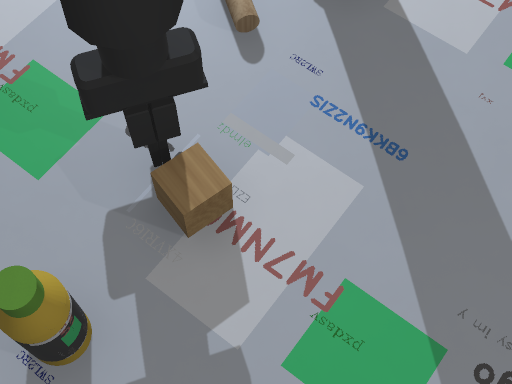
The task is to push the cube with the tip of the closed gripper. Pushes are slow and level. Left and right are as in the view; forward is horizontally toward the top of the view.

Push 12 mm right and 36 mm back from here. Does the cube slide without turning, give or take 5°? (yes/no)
no
